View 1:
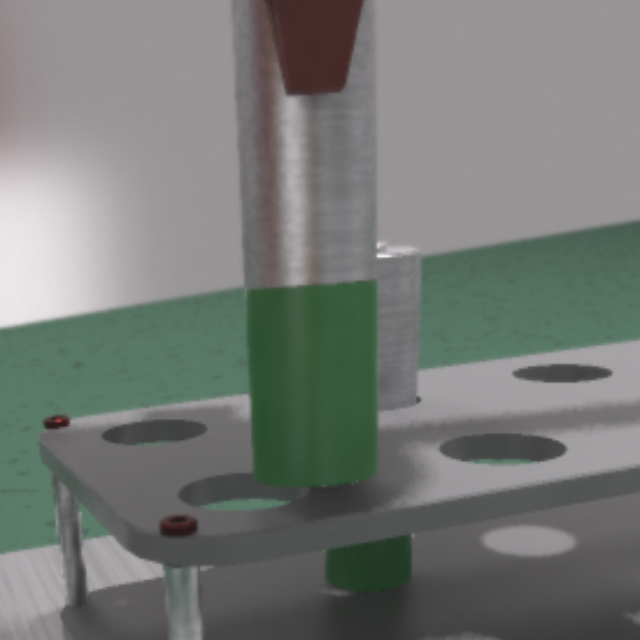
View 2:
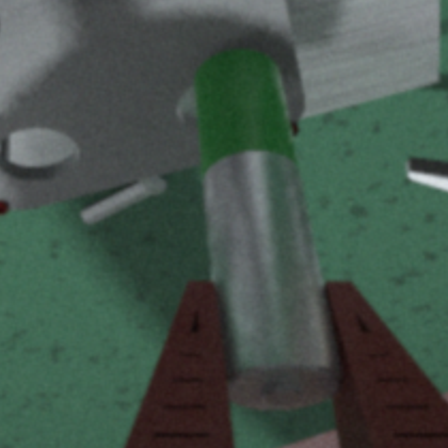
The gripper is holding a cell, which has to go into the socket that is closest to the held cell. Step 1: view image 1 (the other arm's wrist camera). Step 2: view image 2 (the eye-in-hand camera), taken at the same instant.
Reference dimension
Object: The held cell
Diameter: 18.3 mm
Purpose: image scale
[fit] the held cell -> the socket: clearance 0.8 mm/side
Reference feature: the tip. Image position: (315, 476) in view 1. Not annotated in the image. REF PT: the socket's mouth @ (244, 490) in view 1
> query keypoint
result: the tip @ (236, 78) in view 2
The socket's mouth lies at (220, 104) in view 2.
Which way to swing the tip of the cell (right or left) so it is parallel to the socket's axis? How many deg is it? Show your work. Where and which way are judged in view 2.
Tip at (236, 78)
50 mm back along its center line: (268, 296)
If it were straight, that would be at (297, 294)
The difference has a component of 28.7 px left
At about 6.08 px/mm, that's 28.7 / 6.08 = 4.7 mm
Its back end leans asin(4.7 / 50) = 5° that way, so its tip points right
Answer: 5° left
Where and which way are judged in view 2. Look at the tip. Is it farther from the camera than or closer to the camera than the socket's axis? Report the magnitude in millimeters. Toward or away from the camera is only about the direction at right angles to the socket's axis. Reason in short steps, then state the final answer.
View 2: tip at (236, 78), socket at (220, 104)
View 1: tip at (315, 476), socket at (244, 490)
Let g be the gap along the axis, d the offset away from view 2's camera, and s the offset to the right in view 2
s ≈ 4.8 mm
In view 2 it looks -4.7 mm out along the axis: 0.77 g + 0.64 d - 0.01 s = -4.7
In view 1 it looks 10.6 mm across the axis (right is positive): -0.94 d + 0.33 s = 10.6
Solving: g = 1.9 mm, d = -9.6 mm
Answer: 9.6 mm closer
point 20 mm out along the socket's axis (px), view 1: (238, 353)
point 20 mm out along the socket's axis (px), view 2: (238, 176)
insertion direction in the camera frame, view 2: [-0.10, -0.70, 0.70]
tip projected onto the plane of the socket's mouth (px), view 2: (234, 71)
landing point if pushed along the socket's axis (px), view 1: (315, 489)
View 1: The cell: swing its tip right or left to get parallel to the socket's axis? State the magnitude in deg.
1° left
